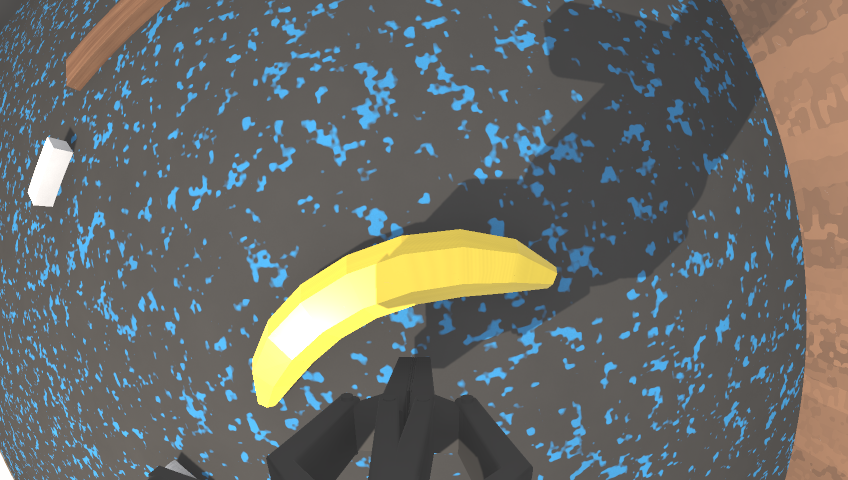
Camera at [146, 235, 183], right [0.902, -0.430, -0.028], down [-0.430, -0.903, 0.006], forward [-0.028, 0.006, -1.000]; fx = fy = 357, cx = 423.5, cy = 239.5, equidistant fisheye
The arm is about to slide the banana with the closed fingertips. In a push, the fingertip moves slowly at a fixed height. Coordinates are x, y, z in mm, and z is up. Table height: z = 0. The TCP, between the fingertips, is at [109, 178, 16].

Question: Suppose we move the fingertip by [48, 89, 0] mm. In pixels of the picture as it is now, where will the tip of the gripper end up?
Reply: [425, 167]

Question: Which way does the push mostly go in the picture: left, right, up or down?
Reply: up

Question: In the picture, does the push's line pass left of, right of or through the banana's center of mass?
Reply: Right of it

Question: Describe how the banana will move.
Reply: It slides, and turns counterclockwise by about 40° (seen from above).

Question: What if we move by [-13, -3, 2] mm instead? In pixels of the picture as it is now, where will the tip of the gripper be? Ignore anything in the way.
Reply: [394, 389]

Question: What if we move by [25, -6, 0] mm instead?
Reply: [465, 365]

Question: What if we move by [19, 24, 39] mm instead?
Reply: [427, 338]

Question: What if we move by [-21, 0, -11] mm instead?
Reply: [381, 380]

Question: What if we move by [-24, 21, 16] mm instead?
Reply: [345, 365]
